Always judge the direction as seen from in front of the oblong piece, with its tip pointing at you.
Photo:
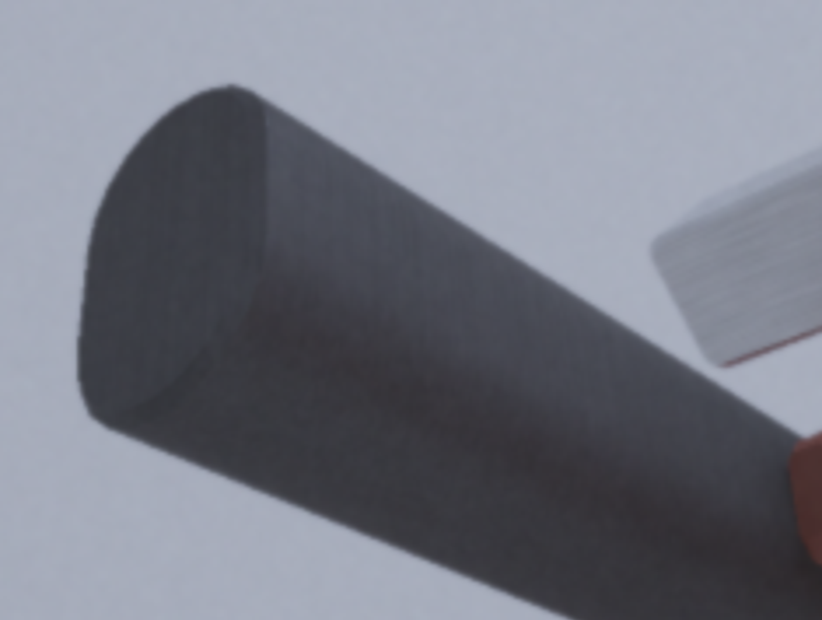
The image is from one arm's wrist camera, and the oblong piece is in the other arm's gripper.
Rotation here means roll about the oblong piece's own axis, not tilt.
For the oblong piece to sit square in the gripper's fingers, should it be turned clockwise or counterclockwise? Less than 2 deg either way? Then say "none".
Clockwise
